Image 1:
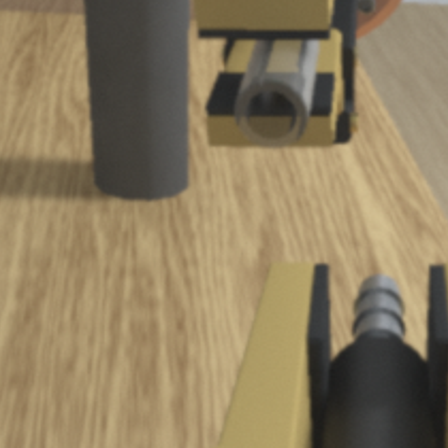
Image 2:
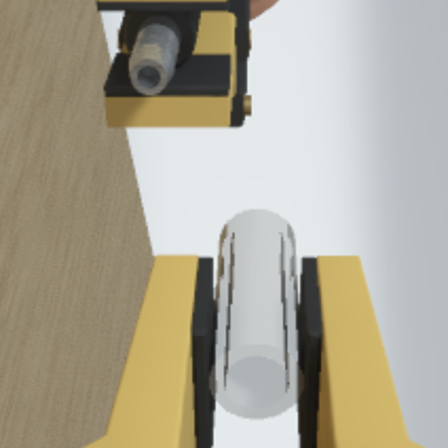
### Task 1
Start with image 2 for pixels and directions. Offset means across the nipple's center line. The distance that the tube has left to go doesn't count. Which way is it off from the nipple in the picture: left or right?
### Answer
Right

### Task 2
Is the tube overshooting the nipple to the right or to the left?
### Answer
right

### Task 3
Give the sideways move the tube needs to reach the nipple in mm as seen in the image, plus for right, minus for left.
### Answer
-19.6 mm

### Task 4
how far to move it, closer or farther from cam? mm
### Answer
closer, 14.2 mm
